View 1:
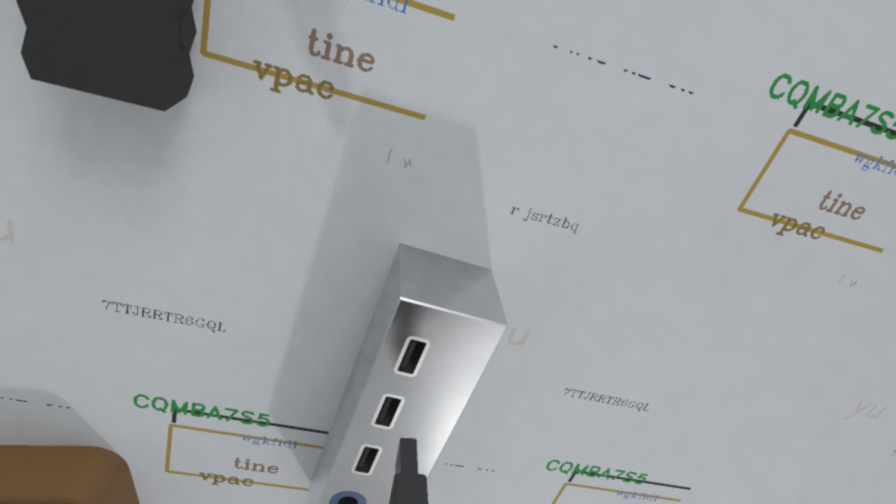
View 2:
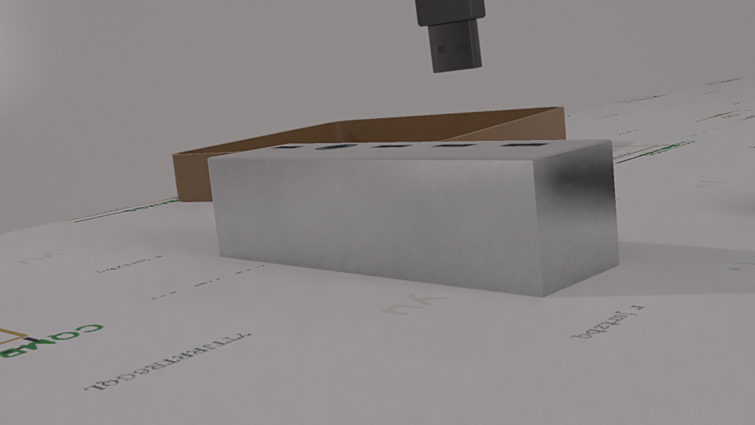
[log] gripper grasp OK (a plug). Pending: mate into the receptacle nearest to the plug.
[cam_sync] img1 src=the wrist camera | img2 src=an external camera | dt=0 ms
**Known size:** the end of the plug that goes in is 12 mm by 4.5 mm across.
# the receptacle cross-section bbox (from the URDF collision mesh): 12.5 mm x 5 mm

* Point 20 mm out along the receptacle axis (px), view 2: (446, 69)
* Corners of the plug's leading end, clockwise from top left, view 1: (400, 436), (416, 437), (410, 466), (394, 466)
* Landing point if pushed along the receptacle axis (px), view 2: (464, 147)
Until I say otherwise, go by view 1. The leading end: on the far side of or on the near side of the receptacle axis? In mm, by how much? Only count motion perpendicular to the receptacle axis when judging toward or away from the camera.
Near side, 5.2 mm
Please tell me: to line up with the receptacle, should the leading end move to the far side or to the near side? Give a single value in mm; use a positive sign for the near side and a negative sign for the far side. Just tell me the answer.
-5.2
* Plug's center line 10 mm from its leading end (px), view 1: (406, 485)
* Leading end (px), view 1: (405, 452)
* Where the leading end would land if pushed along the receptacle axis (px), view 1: (404, 399)
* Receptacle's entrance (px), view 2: (453, 145)
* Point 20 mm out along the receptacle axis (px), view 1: (386, 466)
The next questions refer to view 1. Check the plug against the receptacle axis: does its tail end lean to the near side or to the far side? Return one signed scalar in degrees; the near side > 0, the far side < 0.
-2
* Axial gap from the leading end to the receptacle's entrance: 19.6 mm
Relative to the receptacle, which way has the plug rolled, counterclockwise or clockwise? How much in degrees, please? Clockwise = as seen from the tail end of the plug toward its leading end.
Counterclockwise, 11°
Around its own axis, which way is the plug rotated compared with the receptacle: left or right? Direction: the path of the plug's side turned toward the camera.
Left
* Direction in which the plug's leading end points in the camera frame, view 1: [-0.08, -0.52, 0.85]
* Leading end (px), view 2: (457, 70)
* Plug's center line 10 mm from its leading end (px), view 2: (452, 30)
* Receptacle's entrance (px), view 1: (387, 411)
